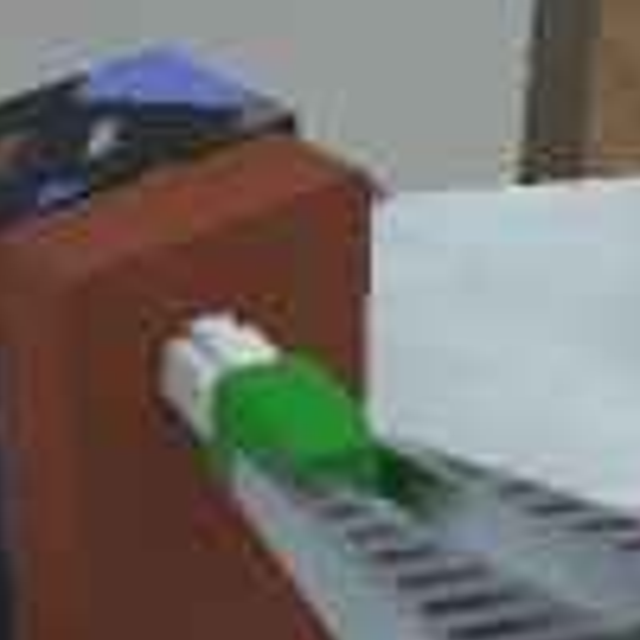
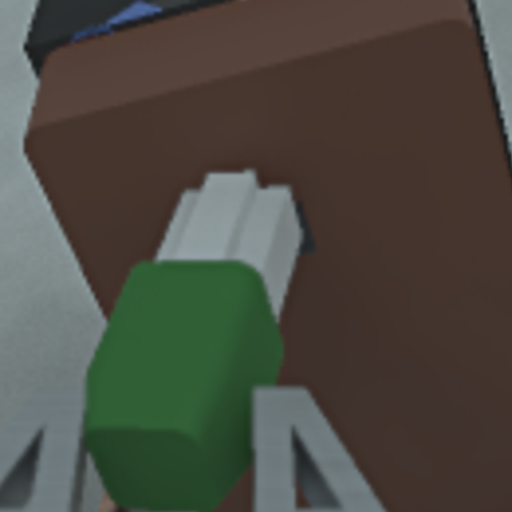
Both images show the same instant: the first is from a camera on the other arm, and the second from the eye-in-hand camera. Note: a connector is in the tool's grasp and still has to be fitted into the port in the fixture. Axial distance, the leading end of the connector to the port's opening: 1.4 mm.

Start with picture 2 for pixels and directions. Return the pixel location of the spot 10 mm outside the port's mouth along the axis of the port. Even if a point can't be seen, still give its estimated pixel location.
[255, 300]
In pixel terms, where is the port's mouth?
[255, 239]
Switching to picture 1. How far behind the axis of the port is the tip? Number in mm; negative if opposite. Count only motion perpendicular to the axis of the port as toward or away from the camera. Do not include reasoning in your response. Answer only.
-3
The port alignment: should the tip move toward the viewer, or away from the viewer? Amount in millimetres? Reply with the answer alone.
Away, 3 mm
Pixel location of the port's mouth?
[199, 391]
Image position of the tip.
[206, 359]
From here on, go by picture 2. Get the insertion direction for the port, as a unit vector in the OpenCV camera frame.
[0.01, -0.54, 0.84]
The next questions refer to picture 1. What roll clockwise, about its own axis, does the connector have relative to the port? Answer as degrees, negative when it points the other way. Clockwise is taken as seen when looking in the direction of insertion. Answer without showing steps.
4
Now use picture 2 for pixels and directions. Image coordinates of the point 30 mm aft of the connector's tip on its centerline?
[166, 428]
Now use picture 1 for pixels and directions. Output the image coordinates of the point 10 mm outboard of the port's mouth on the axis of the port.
[249, 422]
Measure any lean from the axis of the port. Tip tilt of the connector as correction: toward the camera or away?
As correction, the tip should be tilted 10° toward the camera.
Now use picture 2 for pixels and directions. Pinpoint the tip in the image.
[243, 212]
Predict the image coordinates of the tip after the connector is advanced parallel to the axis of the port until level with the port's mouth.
[243, 204]
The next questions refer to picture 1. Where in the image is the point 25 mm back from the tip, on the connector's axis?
[298, 453]
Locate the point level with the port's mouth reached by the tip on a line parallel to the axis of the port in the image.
[199, 354]
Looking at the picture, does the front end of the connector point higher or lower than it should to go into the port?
higher
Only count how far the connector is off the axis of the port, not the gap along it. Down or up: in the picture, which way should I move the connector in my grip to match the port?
down
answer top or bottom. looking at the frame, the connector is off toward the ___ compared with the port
top
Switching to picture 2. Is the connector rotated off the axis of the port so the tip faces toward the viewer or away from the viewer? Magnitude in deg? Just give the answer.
Toward, 4°
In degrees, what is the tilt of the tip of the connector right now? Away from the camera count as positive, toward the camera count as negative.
-4°
